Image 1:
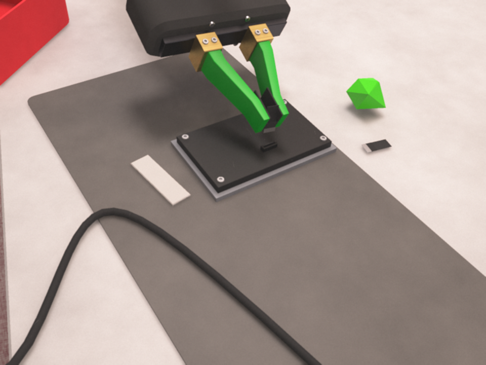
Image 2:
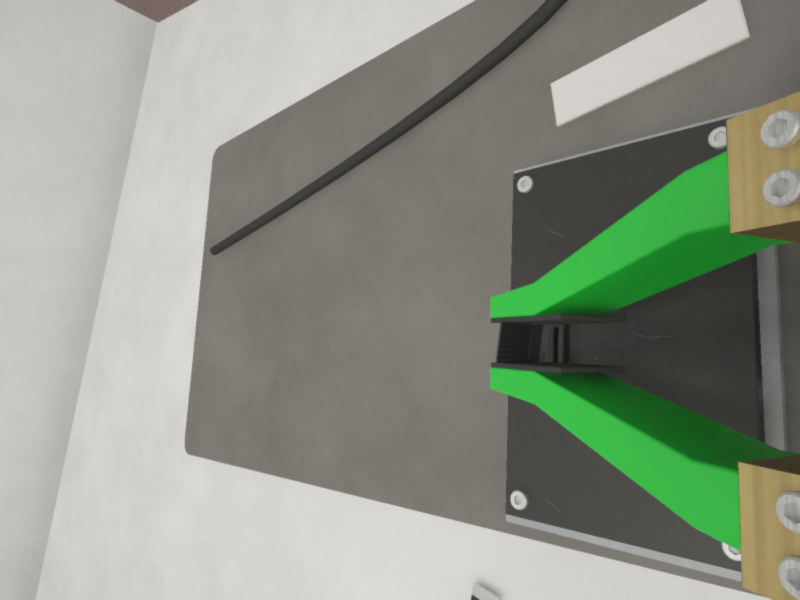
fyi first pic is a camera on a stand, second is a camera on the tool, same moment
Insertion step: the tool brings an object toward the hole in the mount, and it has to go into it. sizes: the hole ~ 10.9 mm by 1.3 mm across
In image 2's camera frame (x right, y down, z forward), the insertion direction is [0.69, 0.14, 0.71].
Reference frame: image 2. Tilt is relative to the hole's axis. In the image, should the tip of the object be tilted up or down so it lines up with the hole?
down
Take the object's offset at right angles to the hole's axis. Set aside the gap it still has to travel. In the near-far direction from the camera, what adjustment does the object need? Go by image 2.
Move it farther from the camera.
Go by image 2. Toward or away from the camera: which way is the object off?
Toward the camera
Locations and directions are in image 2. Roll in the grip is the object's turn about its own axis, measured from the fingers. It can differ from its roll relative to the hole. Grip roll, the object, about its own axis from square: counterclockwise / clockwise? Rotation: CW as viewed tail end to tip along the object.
Clockwise
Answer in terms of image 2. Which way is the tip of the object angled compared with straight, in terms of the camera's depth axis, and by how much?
Away from the camera, 2°
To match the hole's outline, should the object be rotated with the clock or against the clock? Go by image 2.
against
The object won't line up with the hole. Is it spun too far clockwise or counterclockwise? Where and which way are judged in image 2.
It's spun 9° too far clockwise.
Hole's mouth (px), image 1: x=269, y=144
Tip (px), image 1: x=268, y=131
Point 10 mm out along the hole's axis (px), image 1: x=270, y=135
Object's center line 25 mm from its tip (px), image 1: x=273, y=106
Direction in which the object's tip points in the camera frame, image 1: [-0.10, 0.74, 0.67]
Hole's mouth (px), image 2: x=555, y=345
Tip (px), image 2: x=546, y=343
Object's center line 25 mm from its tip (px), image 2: x=498, y=342
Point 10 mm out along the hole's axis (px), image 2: x=538, y=342
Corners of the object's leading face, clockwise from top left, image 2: x=547, y=325, x=550, y=325, x=545, y=362, x=542, y=361
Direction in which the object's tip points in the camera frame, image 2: [0.67, 0.08, 0.73]
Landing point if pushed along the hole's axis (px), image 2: x=565, y=347
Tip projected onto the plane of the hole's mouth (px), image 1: x=267, y=142
